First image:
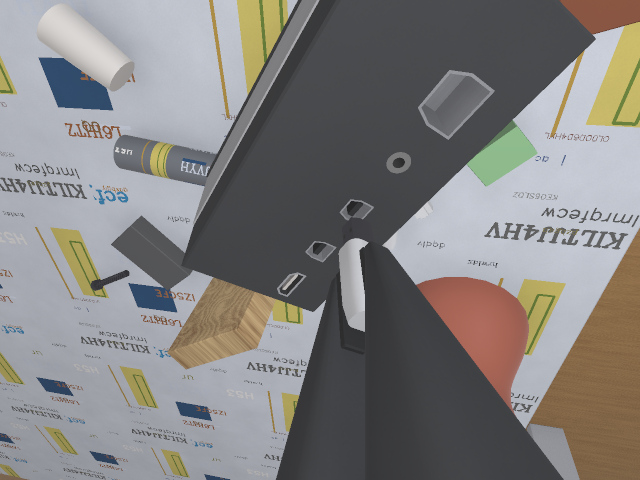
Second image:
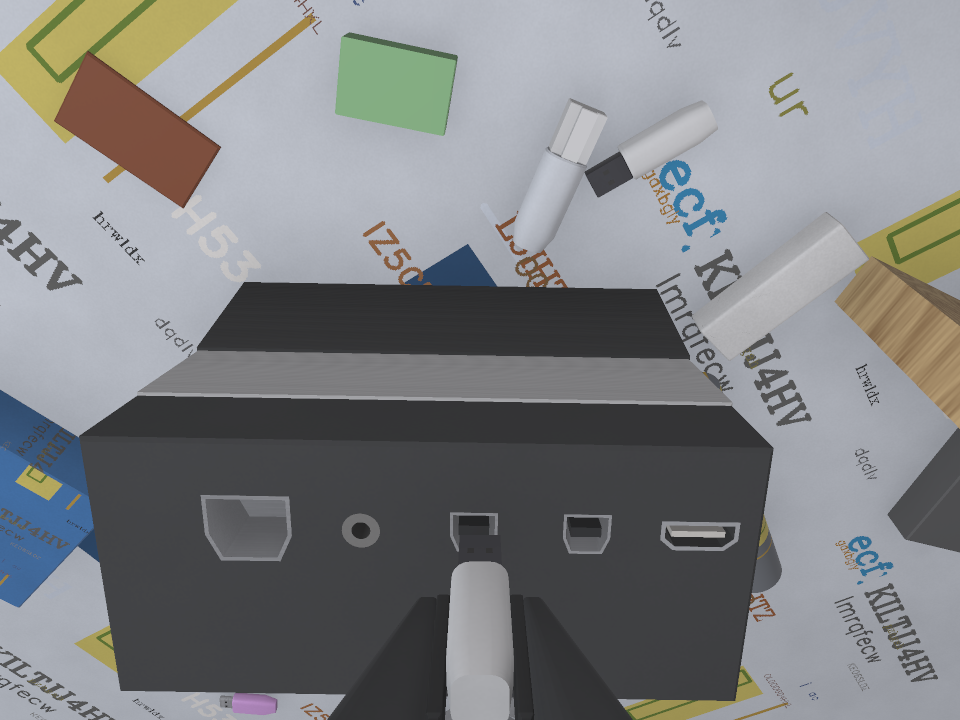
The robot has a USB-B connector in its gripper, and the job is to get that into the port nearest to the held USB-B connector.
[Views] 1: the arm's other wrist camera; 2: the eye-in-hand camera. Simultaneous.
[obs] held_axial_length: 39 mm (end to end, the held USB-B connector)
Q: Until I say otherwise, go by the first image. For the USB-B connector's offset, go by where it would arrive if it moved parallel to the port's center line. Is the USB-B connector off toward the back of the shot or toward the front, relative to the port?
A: Toward the back
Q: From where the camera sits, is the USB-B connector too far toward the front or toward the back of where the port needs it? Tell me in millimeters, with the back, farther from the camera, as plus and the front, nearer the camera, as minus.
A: +1 mm
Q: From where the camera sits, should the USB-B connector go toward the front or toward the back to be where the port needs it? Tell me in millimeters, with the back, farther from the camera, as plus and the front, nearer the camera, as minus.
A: -1 mm
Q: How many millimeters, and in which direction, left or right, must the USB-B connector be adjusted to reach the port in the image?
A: 1 mm, right
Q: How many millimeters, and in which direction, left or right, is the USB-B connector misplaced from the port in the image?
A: 1 mm, left
